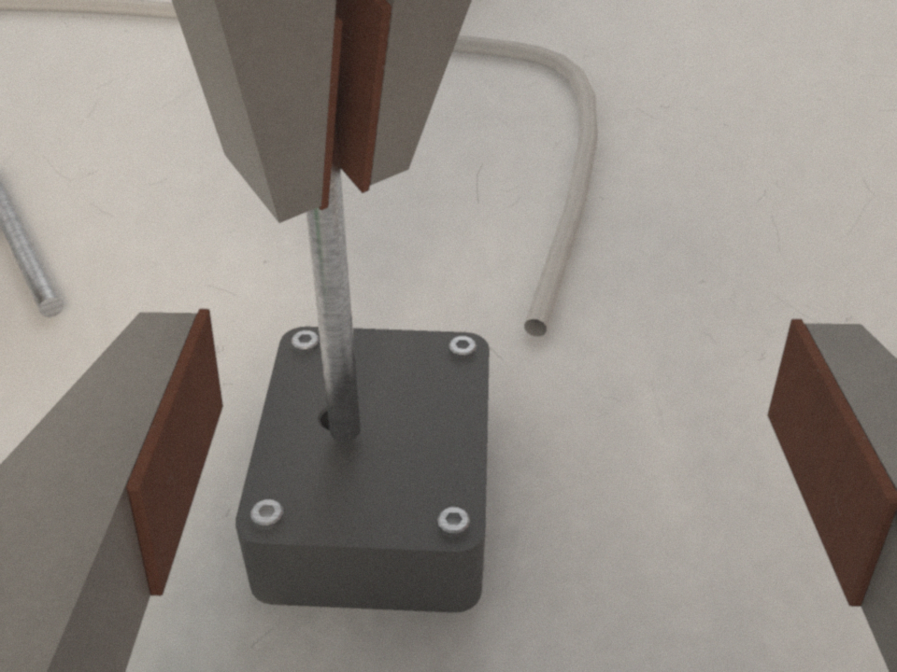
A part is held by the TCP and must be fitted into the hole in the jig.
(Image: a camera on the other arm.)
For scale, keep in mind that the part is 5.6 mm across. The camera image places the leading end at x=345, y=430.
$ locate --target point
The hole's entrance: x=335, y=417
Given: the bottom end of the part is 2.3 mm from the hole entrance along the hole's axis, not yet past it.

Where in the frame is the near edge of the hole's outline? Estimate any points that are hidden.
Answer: x=336, y=429
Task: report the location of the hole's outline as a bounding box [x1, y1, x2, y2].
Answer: [320, 406, 351, 429]
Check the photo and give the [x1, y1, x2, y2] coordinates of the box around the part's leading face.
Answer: [329, 418, 360, 441]
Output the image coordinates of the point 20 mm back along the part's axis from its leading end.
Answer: x=338, y=353
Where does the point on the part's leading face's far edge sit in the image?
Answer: x=344, y=418
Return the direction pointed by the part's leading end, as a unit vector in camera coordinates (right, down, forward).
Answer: [-0.01, 0.72, 0.69]
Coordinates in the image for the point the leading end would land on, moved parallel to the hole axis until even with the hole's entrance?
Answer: x=346, y=438
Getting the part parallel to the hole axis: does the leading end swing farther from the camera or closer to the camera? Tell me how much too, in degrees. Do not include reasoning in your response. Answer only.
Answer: 1 deg closer
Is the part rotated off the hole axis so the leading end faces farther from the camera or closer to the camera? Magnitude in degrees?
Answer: 1 deg farther
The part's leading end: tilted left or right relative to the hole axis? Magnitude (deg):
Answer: 0 deg
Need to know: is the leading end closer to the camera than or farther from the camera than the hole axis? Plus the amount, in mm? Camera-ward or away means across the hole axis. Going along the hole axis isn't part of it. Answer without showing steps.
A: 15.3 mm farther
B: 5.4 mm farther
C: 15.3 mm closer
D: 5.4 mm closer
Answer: D
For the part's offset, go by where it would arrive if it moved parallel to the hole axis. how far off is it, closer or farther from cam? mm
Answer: closer, 5.4 mm
